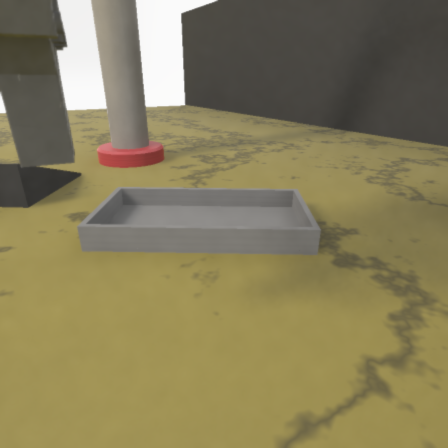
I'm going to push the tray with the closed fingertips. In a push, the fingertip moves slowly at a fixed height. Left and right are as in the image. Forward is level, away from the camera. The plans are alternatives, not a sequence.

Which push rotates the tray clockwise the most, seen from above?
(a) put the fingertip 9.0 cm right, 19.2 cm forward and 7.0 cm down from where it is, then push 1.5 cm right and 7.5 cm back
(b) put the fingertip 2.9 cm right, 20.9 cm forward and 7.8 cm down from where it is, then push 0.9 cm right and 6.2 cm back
(a)

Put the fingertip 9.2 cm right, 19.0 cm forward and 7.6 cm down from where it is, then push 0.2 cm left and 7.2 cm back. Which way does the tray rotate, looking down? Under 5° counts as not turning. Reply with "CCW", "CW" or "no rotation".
CW

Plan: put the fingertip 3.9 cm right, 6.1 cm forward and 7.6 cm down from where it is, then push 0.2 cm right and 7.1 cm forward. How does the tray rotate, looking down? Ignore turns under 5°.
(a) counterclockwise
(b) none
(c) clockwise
b

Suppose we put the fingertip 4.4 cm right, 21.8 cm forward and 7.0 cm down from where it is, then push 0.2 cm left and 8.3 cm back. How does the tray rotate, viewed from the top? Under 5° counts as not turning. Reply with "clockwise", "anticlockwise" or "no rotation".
no rotation

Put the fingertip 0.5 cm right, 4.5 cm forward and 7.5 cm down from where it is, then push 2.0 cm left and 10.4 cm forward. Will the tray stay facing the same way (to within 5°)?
No

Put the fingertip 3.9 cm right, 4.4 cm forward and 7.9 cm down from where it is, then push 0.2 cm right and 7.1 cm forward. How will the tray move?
It slides along with almost no turn.

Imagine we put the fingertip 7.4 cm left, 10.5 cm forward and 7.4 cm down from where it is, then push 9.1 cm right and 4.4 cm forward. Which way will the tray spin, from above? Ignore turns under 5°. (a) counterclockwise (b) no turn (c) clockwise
c

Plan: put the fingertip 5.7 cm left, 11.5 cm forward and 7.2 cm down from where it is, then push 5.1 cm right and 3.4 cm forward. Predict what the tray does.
It slides, and turns clockwise by about 15° (seen from above).

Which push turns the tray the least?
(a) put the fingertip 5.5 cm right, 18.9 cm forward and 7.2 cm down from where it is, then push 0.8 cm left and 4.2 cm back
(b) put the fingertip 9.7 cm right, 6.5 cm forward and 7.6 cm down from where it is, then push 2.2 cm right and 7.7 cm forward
(a)
